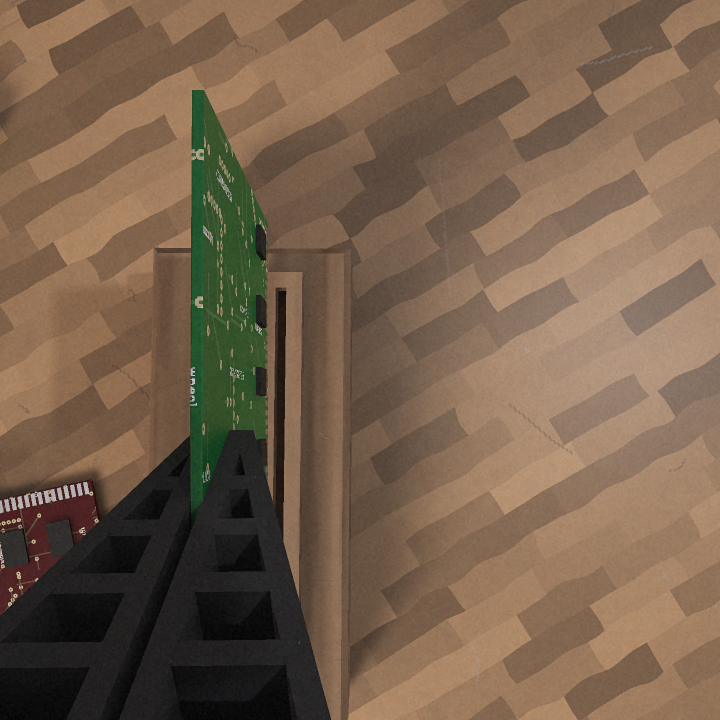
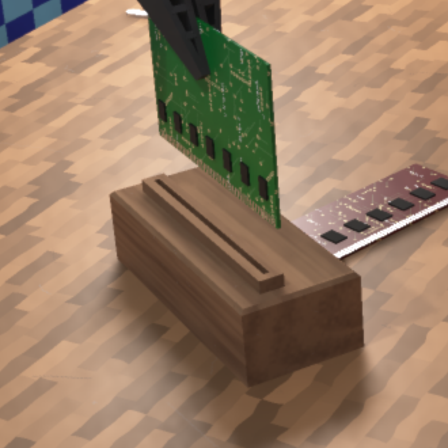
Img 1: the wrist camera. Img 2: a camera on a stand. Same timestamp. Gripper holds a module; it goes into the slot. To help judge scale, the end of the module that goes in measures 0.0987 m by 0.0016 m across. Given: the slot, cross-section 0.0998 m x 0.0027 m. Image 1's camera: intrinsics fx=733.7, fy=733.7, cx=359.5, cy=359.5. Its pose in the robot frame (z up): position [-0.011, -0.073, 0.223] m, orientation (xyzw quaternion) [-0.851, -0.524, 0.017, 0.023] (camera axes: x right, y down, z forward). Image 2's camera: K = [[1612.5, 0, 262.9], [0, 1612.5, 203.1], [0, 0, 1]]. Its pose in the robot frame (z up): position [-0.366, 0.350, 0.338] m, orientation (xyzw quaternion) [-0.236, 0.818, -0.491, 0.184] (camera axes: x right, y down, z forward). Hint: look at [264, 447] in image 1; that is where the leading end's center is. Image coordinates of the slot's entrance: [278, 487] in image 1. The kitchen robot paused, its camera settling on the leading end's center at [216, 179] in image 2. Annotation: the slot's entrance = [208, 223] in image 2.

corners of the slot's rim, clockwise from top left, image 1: [275, 293], [286, 293], [281, 686], [270, 686]
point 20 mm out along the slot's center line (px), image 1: [268, 497]
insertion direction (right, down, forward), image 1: [0.00, 0.06, 1.00]
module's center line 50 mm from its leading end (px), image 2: [206, 61]
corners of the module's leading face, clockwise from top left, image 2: [162, 137], [165, 136], [277, 225], [273, 226]
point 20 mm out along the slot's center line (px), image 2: [204, 179]
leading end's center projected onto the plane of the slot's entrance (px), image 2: [221, 234]
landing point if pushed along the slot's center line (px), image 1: [277, 441]
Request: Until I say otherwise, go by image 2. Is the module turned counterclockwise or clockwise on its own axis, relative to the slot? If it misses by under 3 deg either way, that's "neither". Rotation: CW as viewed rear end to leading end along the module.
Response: neither
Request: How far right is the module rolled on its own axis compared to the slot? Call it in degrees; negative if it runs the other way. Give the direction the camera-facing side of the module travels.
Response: 1.1
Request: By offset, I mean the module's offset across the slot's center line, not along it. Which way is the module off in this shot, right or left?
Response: It's off to the right.
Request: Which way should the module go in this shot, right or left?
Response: It should go left.
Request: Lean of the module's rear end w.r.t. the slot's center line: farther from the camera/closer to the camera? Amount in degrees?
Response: closer, 1.3 deg
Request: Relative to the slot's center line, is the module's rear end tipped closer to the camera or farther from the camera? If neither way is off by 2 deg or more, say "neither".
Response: neither
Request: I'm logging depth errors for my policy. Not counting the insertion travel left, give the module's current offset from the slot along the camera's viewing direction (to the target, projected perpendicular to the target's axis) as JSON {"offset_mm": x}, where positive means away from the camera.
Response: {"offset_mm": -10}
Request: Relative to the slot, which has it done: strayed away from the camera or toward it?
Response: toward
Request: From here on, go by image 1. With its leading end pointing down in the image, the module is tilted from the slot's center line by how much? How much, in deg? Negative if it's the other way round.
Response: 1.4
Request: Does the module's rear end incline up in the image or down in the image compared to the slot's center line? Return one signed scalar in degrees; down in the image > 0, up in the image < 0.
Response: -1.4
